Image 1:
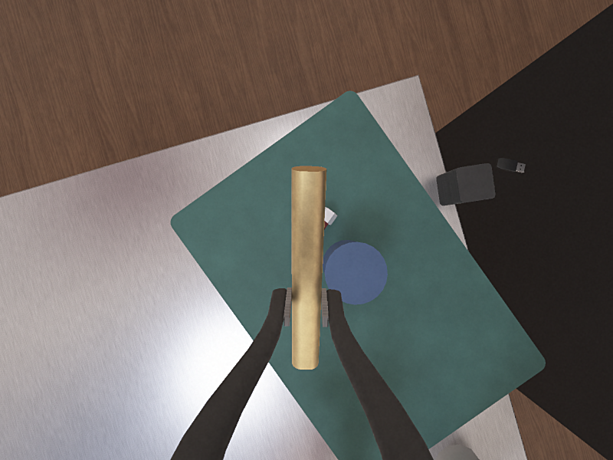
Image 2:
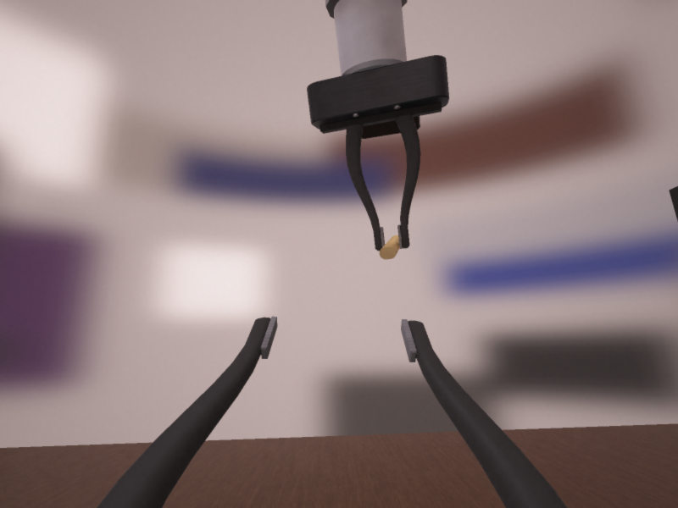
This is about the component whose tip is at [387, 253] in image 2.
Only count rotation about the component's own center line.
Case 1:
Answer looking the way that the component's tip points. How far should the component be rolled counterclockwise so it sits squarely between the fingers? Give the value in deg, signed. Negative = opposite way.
0
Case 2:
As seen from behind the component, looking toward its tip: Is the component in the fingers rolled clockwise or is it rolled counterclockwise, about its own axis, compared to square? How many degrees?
0 degrees
